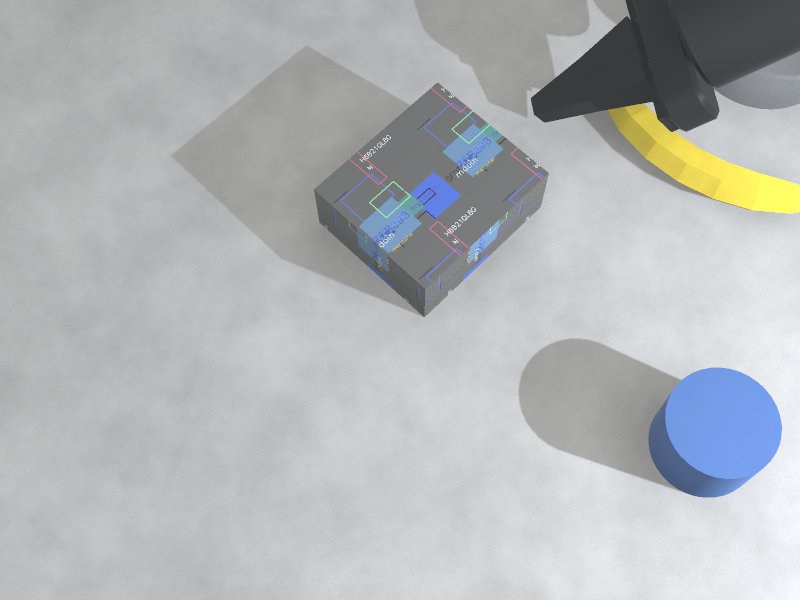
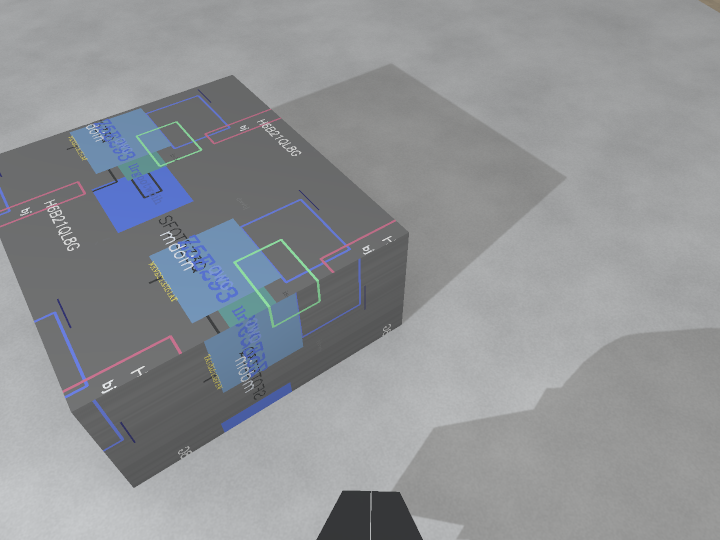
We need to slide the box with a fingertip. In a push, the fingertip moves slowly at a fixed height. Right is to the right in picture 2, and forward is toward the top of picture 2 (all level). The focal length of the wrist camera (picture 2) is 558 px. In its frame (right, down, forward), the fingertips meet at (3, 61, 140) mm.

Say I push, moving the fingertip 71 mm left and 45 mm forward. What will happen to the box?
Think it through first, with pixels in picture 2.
The push goes from (370, 511) to (135, 360).
In picture 2, it goes mostly left.
The center of mass is at (191, 246). Projected to the push's height, it's at (198, 268).
The push's line passes below the center of mass.
Pushing left, below the center of mass, turns it clockwise.
Answer: It slides, and turns clockwise by about 25° (seen from above).

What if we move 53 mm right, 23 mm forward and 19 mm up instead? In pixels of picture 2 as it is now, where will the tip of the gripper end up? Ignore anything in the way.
(580, 389)

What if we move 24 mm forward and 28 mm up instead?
(370, 368)

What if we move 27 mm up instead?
(371, 468)
